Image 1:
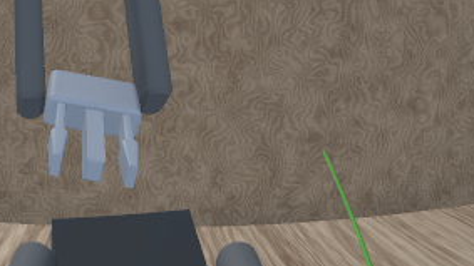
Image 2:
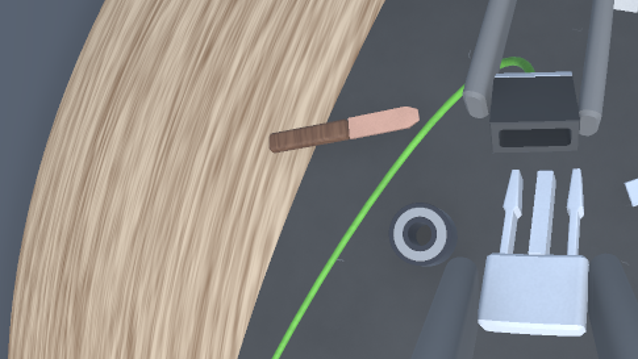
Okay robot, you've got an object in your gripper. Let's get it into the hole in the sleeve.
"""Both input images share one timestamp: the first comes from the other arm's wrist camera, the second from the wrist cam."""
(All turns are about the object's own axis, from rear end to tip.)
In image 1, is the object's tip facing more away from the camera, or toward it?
Toward

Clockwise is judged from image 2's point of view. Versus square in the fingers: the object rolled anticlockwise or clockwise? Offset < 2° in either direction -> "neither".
Anticlockwise

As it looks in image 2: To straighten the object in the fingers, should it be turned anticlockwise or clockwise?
Clockwise
